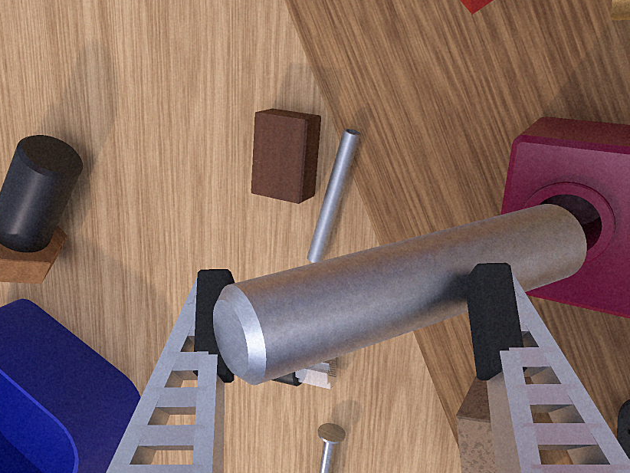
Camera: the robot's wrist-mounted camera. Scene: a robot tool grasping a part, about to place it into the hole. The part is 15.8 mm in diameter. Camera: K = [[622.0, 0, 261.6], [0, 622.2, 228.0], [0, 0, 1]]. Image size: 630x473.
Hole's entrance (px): (565, 225)
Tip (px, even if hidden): (557, 239)
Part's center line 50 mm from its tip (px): (365, 297)
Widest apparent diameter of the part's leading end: 59 px
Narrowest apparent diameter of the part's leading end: 48 px
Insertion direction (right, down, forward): [0.51, -0.26, 0.82]
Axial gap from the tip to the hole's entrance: 34.6 mm
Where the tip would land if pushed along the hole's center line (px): (574, 201)
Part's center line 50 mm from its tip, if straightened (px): (513, 338)
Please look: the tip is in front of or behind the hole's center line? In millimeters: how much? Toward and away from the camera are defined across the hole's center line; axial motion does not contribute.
In front, 6.7 mm
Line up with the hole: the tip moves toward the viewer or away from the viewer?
Away
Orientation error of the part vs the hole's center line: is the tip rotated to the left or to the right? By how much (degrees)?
Right, 28°
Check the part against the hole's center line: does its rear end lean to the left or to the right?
Left
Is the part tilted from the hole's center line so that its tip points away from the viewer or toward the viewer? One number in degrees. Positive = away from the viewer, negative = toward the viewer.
-10
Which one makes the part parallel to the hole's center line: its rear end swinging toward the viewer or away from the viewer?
Toward
